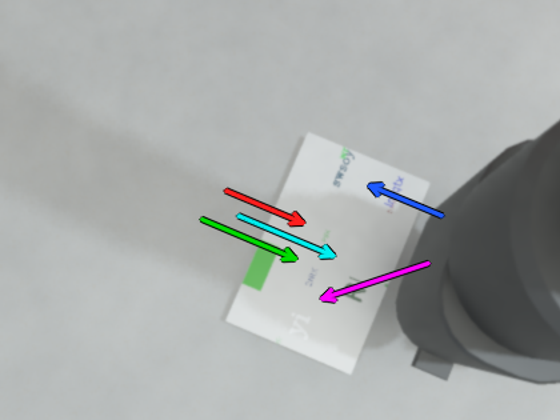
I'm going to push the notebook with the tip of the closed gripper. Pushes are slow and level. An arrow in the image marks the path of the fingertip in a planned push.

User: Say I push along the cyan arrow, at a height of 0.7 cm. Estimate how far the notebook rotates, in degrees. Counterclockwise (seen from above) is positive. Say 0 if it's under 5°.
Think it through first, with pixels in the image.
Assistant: The push goes from (239, 215) to (333, 255).
In the image, it goes mostly right.
The center of mass is at (328, 252).
The push's line passes through the center of mass.
Pushing right, through the center of mass, slides it with almost no turn.
Answer: 0
